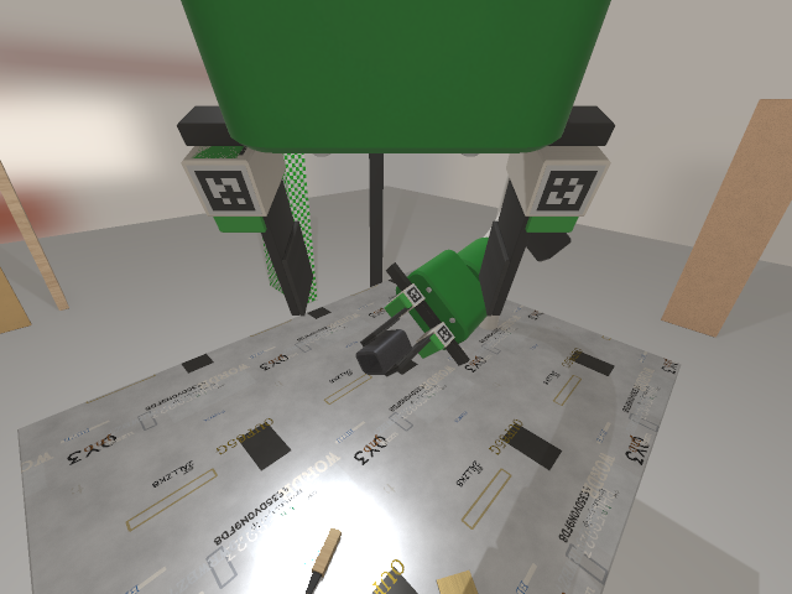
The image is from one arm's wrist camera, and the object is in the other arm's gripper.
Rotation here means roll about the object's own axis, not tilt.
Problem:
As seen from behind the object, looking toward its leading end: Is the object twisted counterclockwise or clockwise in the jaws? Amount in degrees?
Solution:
Counterclockwise, 19°
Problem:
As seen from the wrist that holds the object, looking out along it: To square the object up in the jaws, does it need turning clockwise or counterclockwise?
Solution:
Clockwise
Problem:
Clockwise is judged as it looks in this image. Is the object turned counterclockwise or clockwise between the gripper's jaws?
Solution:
Clockwise
